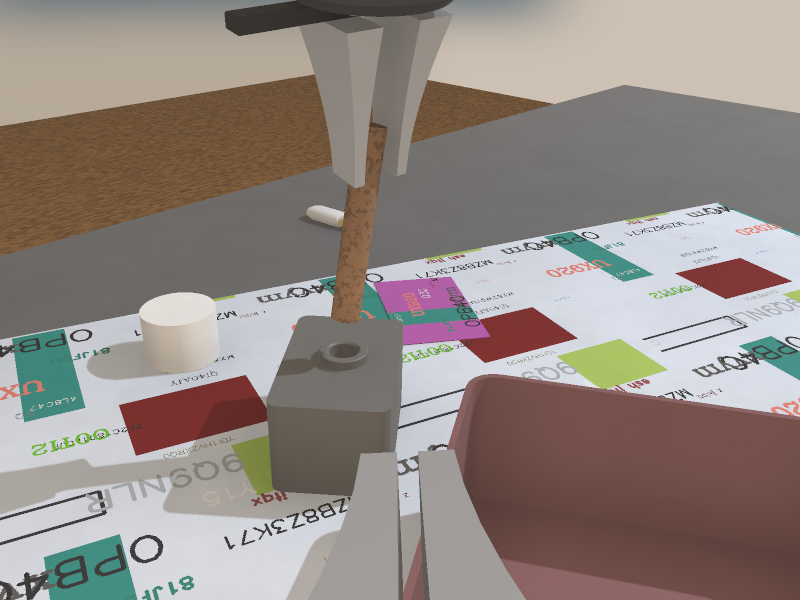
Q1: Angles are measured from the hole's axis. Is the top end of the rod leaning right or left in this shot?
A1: Right.
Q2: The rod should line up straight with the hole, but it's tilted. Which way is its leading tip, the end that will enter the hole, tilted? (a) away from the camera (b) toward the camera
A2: b
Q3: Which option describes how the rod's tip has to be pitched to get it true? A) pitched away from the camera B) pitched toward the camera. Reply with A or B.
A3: A
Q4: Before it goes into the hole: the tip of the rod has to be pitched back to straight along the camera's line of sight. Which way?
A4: Away from the lens
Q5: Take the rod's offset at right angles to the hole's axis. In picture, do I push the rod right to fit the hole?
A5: No
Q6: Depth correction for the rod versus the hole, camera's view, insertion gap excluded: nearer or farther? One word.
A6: farther
